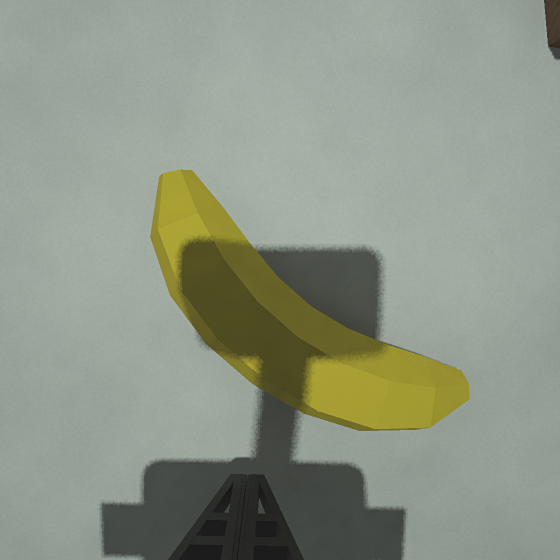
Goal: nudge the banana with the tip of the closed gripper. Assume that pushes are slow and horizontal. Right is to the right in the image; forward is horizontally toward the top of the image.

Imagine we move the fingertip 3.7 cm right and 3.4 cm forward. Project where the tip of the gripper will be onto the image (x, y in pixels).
(360, 385)

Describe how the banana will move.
It slides, and turns counterclockwise by about 20° (seen from above).
